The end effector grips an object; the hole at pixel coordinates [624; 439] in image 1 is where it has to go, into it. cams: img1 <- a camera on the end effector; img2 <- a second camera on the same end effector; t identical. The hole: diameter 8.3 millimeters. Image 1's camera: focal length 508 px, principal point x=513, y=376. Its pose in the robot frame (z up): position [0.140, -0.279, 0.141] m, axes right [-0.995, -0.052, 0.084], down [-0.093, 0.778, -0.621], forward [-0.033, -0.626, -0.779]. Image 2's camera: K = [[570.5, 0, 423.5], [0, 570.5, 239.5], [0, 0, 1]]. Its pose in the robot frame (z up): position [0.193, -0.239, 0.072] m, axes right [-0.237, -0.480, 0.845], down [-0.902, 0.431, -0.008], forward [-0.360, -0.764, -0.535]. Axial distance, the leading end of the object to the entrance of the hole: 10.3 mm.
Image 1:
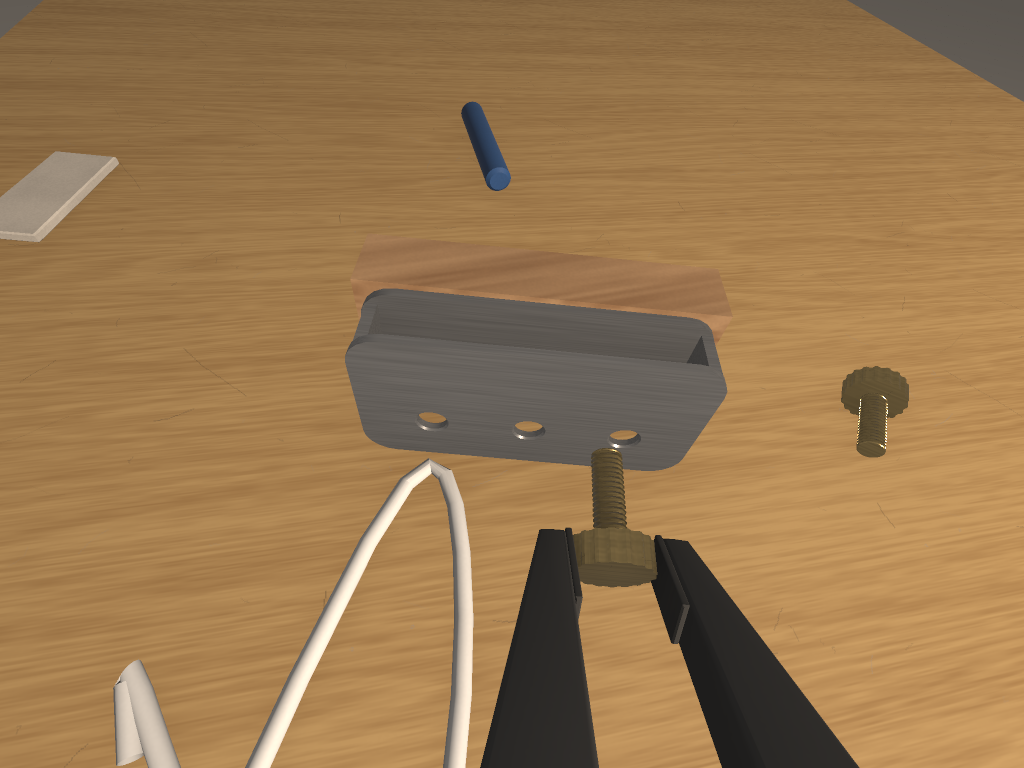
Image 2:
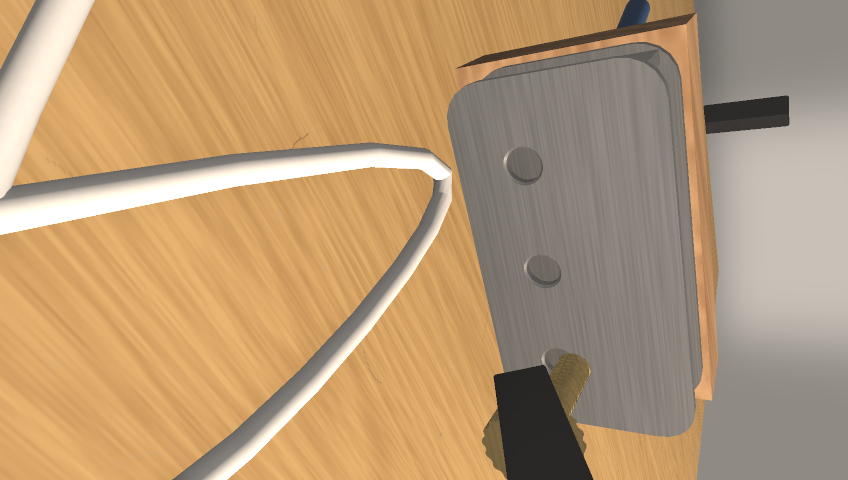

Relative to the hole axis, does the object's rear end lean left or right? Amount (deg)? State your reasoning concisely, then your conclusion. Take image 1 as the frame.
Tip at x=606, y=454
20 mm back along its center line: x=610, y=531
If it were straight, that would be at x=611, y=530
The difference has a component of 1.7 px left
At about 4.39 px/mm, that's 1.7 / 4.39 = 0.4 mm
Its rear end leans asin(0.4 / 20) = 1° that way, so its tip points right
So: Left, 1 deg
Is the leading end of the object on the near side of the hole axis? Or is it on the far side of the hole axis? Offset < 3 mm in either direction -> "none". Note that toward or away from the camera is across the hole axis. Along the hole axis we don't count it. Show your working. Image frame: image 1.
Image 1: tip at x=606, y=454, hole at x=624, y=439
Image 2: tip at x=574, y=366, hole at x=559, y=363
Let g be the gap along the axis, d the offset away from image 1's camera, and s the offset to the right in image 1
s ≈ -5.0 mm
In image 1 it looks 3.6 mm out along the axis: 0.85 g + 0.52 d + 0.01 s = 3.6
In image 2 it looks 3.4 mm across the axis (right is positive): -0.71 d + 0.71 s = 3.4
Solving: g = 10.3 mm, d = -9.8 mm
So: Near side
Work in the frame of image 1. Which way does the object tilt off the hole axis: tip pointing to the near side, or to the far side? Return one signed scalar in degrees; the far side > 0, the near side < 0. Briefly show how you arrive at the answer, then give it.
If it were straight, the object would be seen about 60° from end-on
It's seen about 62° from end-on
Its rear end leans 62 - 60 = 2° to the far side, so its tip points to the near side
So: -2
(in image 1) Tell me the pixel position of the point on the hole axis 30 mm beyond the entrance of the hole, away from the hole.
x=634, y=544
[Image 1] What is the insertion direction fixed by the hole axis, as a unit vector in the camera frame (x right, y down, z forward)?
[0.05, -0.78, 0.63]
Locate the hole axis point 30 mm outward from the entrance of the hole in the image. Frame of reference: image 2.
x=518, y=444
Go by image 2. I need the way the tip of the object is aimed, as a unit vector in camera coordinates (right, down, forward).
[0.51, -0.42, 0.75]
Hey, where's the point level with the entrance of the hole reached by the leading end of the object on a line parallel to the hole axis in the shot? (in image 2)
x=586, y=341
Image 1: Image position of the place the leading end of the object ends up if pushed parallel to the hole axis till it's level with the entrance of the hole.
x=603, y=421
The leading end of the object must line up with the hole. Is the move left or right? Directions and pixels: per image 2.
Left
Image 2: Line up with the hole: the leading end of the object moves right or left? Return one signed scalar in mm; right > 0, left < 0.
-3.6
